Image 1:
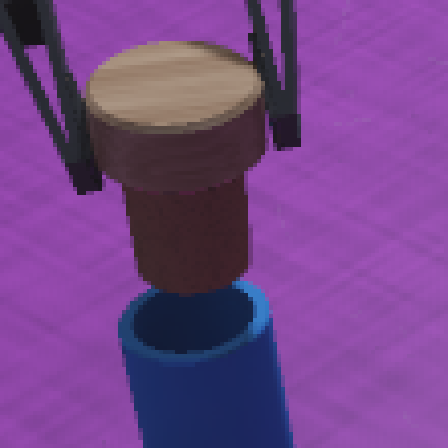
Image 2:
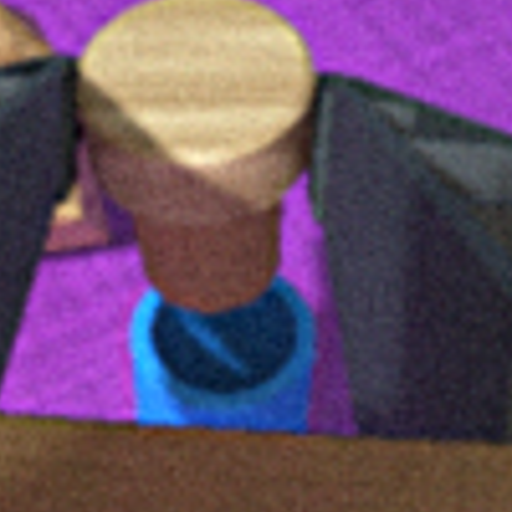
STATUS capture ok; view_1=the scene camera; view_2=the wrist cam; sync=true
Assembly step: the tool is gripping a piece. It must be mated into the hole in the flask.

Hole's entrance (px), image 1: (193, 316)
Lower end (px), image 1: (194, 261)
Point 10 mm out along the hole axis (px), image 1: (183, 266)
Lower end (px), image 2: (211, 254)
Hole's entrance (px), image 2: (223, 330)
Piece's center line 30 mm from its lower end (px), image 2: (195, 89)
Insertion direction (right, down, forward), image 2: [0.03, 0.67, 0.74]
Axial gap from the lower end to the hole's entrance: 12.7 mm
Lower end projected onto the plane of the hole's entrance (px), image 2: (211, 311)
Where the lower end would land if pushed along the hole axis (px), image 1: (206, 325)

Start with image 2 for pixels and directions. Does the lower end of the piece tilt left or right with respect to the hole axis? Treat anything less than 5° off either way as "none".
none

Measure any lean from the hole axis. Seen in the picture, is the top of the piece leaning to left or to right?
left

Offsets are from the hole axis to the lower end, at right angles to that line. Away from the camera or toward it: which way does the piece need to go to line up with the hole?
toward

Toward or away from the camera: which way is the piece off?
Away from the camera

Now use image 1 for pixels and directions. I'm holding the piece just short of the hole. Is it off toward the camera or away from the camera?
It's off toward the camera.

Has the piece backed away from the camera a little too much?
No
